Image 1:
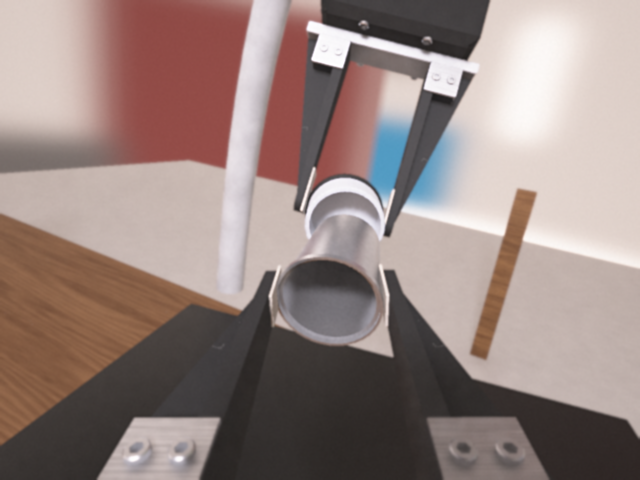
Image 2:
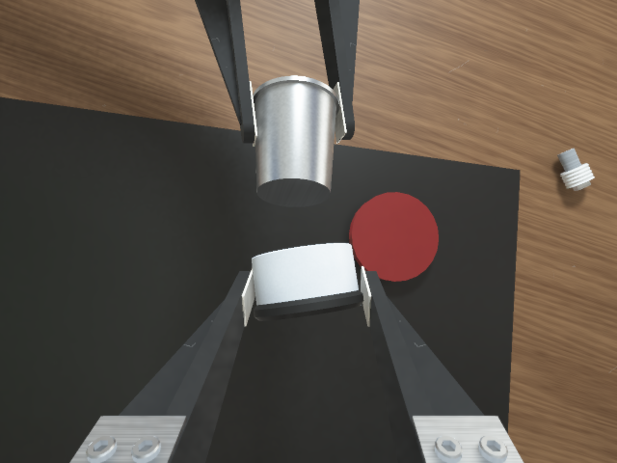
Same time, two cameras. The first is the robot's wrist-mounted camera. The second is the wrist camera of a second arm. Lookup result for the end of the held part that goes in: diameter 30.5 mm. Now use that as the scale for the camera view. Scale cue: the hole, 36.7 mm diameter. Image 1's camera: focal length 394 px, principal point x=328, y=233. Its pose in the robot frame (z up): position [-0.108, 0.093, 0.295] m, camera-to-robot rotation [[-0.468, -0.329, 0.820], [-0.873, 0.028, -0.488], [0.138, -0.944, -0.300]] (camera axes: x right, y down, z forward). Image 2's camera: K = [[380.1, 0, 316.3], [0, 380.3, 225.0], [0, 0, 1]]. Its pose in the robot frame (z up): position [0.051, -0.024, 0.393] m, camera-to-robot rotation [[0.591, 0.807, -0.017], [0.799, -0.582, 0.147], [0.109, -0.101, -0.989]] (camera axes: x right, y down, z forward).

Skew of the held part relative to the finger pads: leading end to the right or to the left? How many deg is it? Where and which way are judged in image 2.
10 degrees left

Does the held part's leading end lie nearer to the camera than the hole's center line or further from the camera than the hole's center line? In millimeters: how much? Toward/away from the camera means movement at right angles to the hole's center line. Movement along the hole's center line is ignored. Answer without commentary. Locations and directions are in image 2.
0 mm

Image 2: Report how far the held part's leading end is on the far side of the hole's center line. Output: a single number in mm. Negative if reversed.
0

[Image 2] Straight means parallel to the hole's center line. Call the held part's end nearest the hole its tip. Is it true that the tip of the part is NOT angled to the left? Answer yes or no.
no

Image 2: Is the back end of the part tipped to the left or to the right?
right

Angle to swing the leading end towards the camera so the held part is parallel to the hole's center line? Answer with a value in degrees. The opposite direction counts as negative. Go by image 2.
-8
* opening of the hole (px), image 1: x=344, y=226
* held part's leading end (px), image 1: x=346, y=244
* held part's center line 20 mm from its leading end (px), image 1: x=338, y=269
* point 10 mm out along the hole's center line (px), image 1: x=345, y=233
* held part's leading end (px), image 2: x=293, y=194
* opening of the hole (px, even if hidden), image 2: x=301, y=252
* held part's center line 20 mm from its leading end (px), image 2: x=294, y=151
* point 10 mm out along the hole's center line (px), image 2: x=298, y=228
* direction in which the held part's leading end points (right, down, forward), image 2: [0.00, 0.95, -0.31]
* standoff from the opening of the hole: 24 mm
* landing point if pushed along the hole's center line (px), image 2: x=301, y=252
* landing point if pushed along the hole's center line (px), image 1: x=345, y=225

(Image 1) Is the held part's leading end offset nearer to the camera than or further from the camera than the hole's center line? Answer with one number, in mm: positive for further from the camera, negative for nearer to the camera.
0

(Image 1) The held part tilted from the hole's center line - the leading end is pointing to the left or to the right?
right

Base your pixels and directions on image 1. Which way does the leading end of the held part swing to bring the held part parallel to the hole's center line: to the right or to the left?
left
